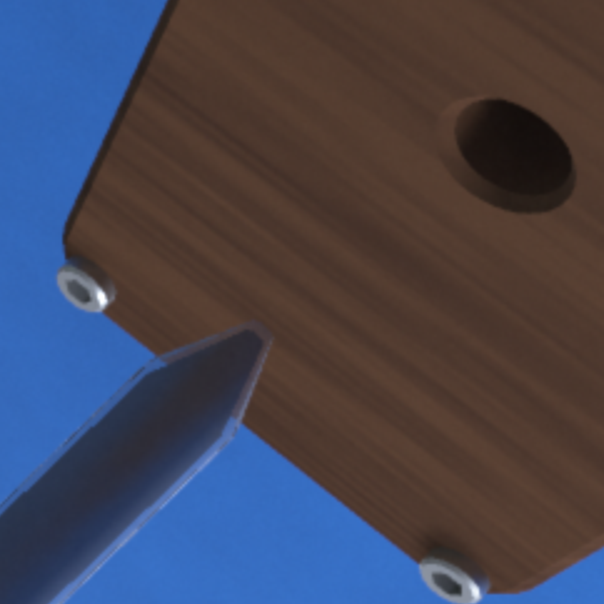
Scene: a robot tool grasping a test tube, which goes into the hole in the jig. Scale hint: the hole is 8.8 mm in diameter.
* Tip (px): [261, 331]
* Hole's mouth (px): [503, 156]
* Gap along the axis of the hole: 20.5 mm
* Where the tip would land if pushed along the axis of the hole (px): [444, 142]
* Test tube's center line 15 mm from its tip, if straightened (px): [122, 472]
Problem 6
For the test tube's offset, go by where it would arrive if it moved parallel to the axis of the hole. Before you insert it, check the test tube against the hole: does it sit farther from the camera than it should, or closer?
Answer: Farther
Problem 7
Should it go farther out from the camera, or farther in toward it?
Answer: Farther in toward the camera, 2.6 mm.
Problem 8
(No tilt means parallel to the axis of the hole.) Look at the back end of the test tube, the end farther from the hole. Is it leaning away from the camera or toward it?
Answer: Away
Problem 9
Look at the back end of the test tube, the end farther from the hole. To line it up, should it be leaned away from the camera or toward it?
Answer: Toward it
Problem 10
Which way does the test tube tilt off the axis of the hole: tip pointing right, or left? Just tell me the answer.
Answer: Right
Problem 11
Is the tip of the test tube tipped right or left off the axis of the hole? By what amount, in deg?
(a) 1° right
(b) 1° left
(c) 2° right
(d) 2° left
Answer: c
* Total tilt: 3°
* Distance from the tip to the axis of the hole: 4.5 mm
